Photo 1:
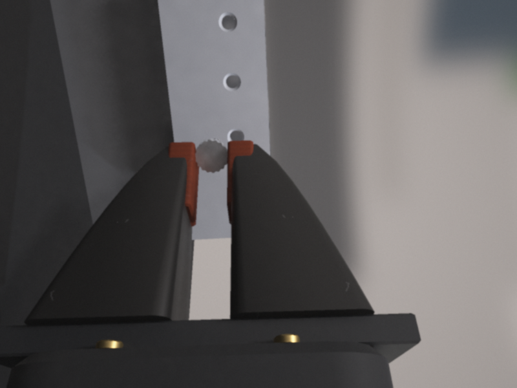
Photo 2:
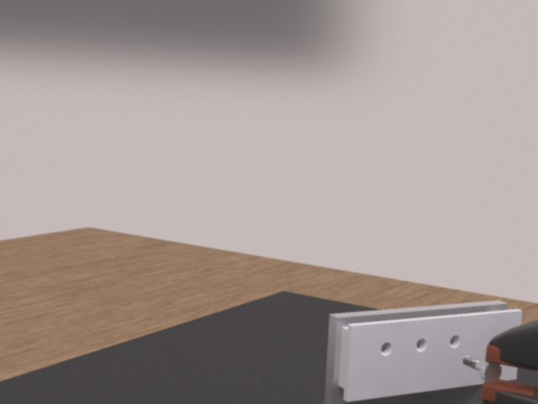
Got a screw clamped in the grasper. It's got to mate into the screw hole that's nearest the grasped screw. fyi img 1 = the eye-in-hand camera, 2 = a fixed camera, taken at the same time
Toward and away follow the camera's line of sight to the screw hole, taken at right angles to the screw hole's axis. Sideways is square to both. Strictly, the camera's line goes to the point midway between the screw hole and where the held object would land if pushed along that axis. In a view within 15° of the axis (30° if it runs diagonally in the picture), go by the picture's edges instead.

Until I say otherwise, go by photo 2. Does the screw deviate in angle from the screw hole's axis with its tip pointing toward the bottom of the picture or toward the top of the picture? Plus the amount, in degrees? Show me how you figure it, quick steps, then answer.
Tip at [465, 360]
10 mm back along its center line: [480, 366]
If it were straight, that would be at [480, 366]
The difference has a component of 0.0 px toward the top of the picture
At about 2.35 px/mm, that's 0.0 / 2.35 = 0.0 mm
Its back end leans asin(0.0 / 10) = 0° that way
=> 0°
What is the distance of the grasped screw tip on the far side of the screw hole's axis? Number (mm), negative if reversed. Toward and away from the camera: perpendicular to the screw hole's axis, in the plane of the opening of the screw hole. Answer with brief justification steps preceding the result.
Tip at [465, 360], screw hole at [455, 341]
Gap along the axis ≈ 7.3 mm
Pushed straight in, it lands at [455, 355]
Its miss has a component of 5.4 px to the far side
Scale that way ≈ 1.73 px/mm
Offset = 5.4 / 1.73 = 3.1 mm
=> 3.1
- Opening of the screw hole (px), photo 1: [235, 137]
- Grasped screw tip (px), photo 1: [216, 144]
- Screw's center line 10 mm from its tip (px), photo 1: [213, 150]
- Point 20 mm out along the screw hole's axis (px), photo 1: [233, 149]
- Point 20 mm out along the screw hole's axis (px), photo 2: [484, 354]
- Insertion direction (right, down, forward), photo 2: [-0.44, -0.14, 0.89]
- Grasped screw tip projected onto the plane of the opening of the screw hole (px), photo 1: [217, 140]
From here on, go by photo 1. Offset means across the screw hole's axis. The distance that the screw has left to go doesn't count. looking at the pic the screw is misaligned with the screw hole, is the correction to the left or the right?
to the right
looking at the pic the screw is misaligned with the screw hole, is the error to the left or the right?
to the left
